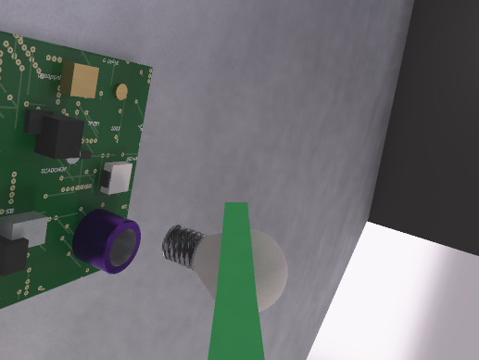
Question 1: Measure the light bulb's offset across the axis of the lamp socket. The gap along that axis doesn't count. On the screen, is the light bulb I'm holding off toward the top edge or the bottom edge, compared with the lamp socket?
top

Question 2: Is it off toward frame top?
Yes

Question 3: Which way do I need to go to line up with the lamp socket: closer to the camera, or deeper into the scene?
Closer to the camera.
